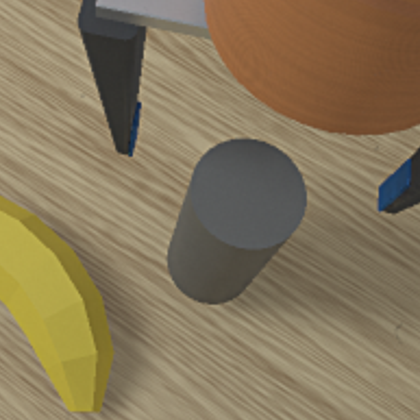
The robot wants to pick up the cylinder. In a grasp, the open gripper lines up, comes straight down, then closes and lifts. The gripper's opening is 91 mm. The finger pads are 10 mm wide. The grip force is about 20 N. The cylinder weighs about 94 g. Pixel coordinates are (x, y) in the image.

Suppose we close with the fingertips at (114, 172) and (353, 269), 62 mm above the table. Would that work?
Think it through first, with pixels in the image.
Way in: clear.
The fingers overlap it by 32 mm from their tips.
Width at the pads: 37 mm
Once gripped, the pads press on it head-on.
Weight: about 94 g
Center of mass: (226, 231), 1 mm horizontally from the middle of where it's gripped
The pads can hold that.
Answer: Yes
